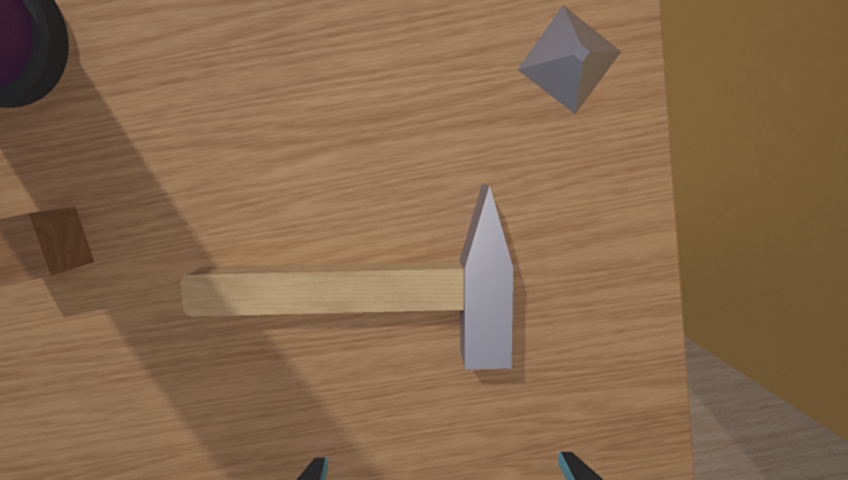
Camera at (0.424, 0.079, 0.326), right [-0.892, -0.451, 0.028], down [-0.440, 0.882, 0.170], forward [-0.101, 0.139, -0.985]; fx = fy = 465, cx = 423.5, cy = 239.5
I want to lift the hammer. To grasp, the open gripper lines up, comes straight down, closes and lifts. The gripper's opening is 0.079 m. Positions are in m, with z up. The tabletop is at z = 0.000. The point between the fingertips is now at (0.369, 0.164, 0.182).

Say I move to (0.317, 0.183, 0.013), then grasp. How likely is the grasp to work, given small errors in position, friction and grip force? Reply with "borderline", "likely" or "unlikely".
borderline

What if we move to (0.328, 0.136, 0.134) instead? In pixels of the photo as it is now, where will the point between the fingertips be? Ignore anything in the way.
(547, 374)

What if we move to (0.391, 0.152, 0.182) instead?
(401, 404)
